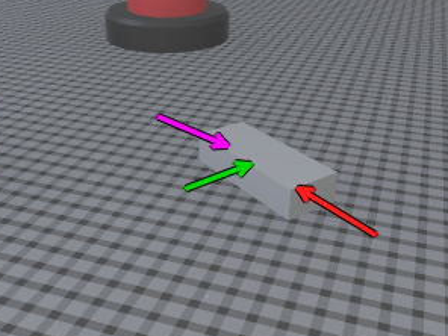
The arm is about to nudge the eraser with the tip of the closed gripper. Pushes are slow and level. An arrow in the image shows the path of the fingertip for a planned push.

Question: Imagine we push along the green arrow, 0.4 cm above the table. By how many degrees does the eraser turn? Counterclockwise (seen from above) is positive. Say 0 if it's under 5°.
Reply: -35
